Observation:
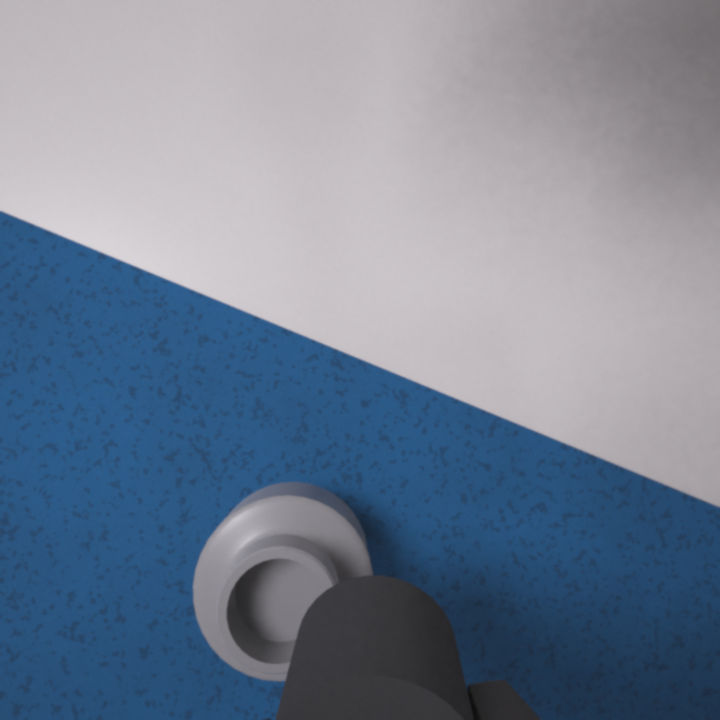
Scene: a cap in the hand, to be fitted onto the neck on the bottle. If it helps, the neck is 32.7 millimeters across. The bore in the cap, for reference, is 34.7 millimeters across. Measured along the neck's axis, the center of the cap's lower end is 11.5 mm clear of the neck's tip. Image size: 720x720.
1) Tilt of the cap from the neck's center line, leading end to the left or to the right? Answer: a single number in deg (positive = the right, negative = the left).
6

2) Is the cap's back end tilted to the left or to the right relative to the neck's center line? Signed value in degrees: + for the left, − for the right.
6

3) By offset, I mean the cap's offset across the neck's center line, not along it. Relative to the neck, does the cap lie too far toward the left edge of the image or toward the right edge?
It lies too far toward the right edge.

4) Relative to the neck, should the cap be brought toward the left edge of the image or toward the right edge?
It should be brought toward the left edge.

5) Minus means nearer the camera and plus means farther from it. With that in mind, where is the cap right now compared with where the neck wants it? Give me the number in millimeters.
+3.3 mm

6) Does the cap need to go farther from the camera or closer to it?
Closer to the camera, by 3.3 mm.

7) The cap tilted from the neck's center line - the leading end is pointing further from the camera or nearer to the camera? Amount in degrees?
11 deg nearer
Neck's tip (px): x=278, y=610
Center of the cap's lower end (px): x=375, y=649
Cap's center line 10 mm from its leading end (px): x=375, y=684
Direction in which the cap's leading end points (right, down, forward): [0.05, -0.11, 0.99]
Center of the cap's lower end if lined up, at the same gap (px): x=271, y=634
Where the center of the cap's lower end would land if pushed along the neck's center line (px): x=371, y=624
